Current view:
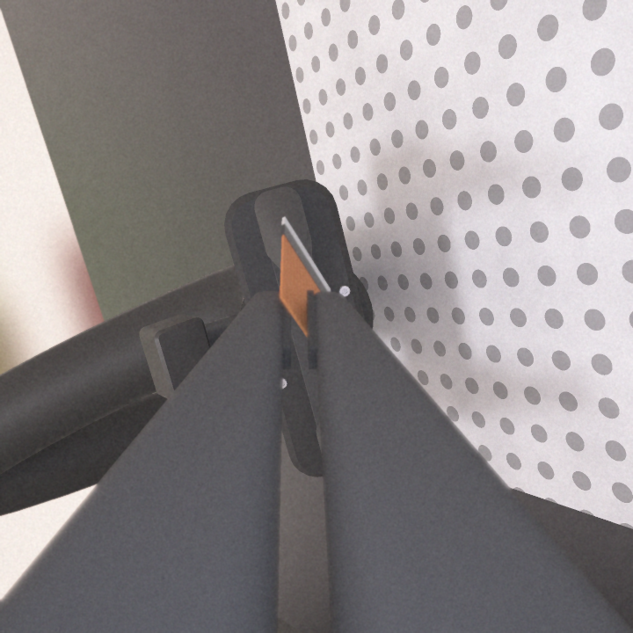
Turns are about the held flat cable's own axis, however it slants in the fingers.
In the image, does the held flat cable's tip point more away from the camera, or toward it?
away
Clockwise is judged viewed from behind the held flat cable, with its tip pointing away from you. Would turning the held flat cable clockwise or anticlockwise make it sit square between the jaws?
clockwise
